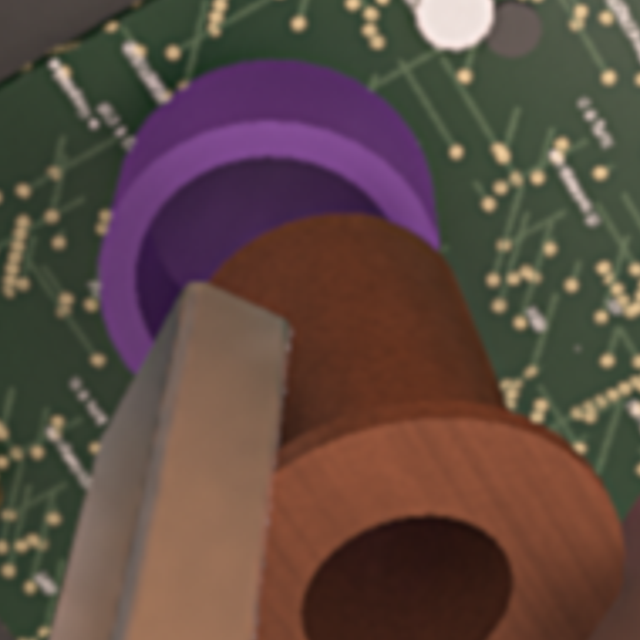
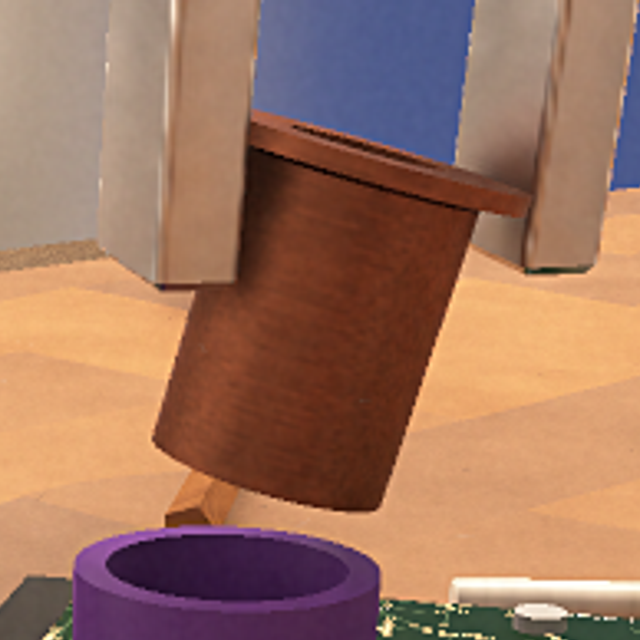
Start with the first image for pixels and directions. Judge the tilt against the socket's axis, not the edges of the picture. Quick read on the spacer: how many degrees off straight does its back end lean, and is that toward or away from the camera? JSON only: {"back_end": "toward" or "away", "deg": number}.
{"back_end": "away", "deg": 10}
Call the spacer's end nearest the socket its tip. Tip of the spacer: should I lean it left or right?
Right.
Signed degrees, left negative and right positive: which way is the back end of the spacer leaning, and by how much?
+11°
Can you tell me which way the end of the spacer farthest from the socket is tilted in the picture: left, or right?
Right
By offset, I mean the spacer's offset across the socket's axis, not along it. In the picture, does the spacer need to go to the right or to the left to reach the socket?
It needs to go to the left.
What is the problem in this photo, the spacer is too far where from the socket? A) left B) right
B
